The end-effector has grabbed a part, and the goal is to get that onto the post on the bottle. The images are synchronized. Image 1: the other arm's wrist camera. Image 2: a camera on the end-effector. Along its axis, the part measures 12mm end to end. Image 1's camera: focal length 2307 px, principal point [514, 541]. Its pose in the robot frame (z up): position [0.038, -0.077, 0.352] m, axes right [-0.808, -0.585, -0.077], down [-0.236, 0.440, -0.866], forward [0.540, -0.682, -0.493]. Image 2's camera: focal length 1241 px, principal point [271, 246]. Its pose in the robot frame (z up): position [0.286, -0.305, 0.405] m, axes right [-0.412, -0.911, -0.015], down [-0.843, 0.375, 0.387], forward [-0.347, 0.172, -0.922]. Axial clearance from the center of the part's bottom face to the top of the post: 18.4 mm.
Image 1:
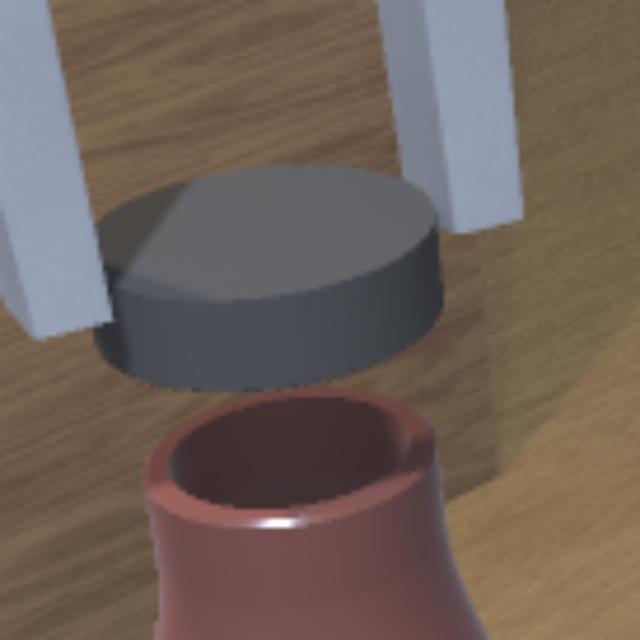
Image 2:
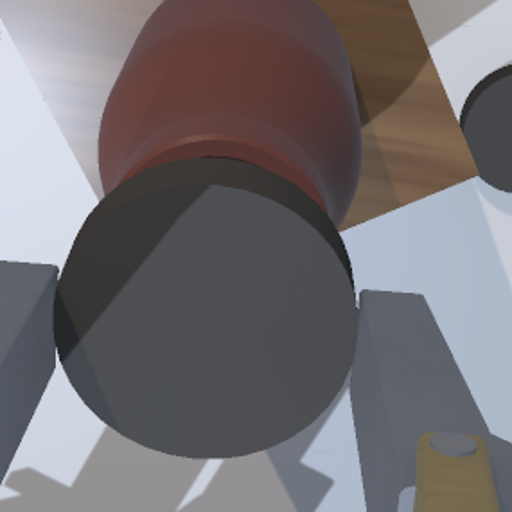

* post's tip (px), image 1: [289, 450]
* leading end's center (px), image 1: [270, 316]
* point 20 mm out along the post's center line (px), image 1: [268, 304]
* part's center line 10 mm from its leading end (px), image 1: [259, 240]
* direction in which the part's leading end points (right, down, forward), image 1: [0.07, 0.87, 0.49]
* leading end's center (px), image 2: [210, 293]
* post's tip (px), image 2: [217, 245]
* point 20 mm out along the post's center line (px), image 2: [209, 298]
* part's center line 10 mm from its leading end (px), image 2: [206, 323]
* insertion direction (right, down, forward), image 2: [0.01, -0.39, 0.92]
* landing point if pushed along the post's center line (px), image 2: [216, 245]
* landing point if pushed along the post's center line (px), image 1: [289, 450]
